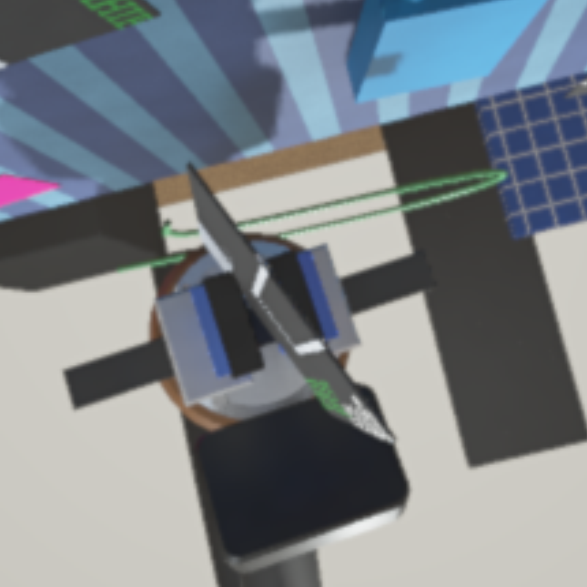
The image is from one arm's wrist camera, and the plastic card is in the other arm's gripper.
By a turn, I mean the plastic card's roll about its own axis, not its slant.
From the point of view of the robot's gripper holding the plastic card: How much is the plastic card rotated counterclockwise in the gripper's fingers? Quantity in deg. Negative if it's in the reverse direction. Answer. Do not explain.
-19
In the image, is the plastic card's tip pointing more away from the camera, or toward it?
Toward
